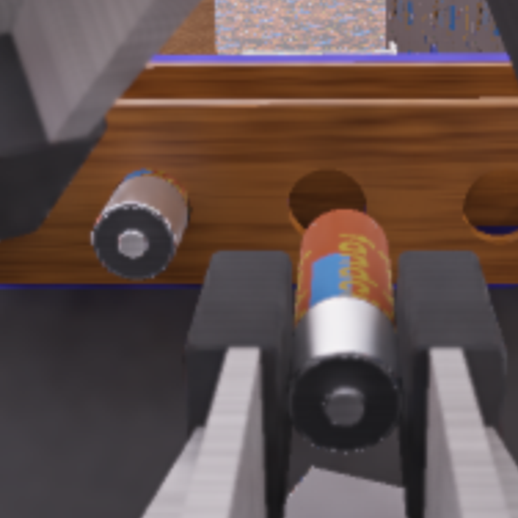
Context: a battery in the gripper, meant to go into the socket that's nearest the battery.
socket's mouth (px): [327, 207]
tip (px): [344, 249]
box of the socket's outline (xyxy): [287, 169, 366, 243]
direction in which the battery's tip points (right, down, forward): [0.00, -0.39, 0.92]
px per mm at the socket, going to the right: 5.4
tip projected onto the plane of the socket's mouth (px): [344, 200]
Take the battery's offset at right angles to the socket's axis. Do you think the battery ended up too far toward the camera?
Yes
